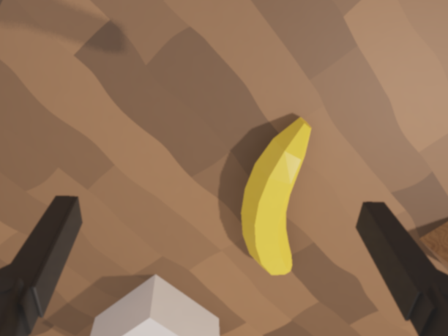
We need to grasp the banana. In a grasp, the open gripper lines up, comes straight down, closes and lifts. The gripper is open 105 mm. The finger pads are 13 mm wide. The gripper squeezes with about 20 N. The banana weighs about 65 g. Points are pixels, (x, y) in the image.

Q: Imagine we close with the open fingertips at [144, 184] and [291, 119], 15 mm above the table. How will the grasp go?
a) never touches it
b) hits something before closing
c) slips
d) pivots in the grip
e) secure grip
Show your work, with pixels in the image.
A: Way in: clear.
Between the pads: nothing. They close 5 mm to the side of it.
Answer: a
